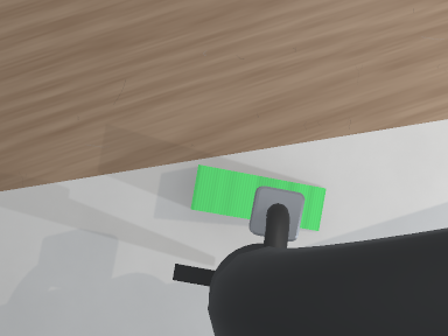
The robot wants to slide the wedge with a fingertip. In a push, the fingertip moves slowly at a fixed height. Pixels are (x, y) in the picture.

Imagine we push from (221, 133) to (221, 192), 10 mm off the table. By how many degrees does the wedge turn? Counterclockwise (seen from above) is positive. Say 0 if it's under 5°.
14
